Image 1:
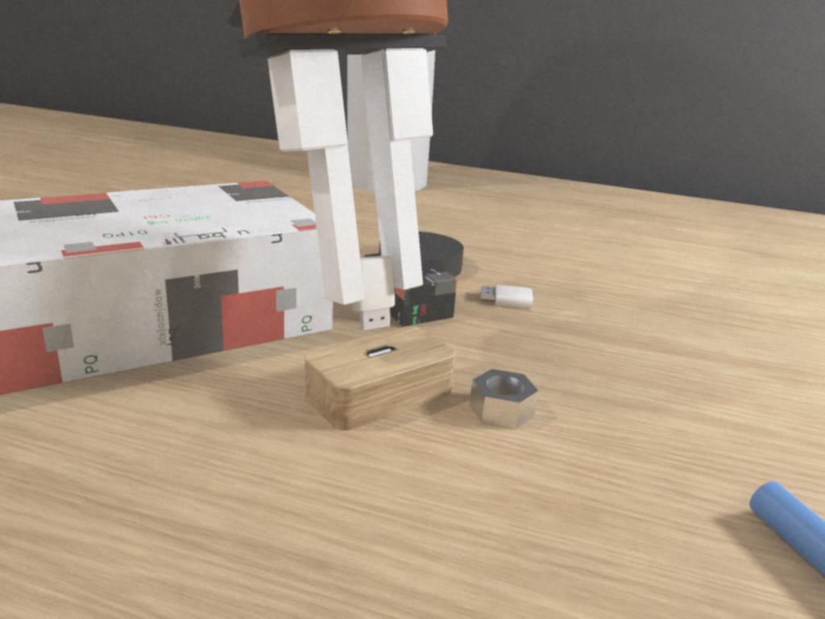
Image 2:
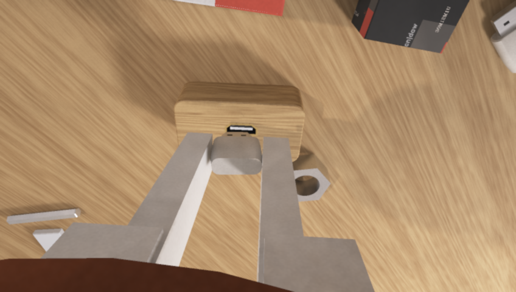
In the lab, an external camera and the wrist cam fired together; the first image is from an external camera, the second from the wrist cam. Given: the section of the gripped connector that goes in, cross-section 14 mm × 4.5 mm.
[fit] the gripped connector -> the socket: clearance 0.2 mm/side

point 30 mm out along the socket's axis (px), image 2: [237, 168]

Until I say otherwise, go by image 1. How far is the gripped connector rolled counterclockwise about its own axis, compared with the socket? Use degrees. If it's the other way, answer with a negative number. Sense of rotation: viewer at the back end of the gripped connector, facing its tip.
0.0
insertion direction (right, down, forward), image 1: [-0.06, 0.91, 0.42]
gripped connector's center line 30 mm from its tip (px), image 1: [372, 260]

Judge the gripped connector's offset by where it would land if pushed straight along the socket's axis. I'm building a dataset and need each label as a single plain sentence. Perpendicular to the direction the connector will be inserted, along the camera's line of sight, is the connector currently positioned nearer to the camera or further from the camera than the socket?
It is positioned further from the camera.
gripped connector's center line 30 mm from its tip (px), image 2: [236, 165]
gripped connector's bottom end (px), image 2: [236, 136]
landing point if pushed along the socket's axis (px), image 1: [373, 348]

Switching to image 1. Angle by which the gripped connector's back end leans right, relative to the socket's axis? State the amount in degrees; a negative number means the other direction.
-4.4

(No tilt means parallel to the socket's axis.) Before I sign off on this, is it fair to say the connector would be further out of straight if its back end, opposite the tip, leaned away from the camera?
Yes

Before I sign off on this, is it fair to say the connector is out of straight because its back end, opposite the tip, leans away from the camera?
Yes
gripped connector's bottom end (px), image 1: [374, 327]
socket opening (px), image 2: [241, 129]
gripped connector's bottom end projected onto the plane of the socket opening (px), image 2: [238, 123]

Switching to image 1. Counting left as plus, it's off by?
3 mm

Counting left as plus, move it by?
-3 mm
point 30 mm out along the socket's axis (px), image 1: [383, 289]
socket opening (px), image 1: [380, 350]
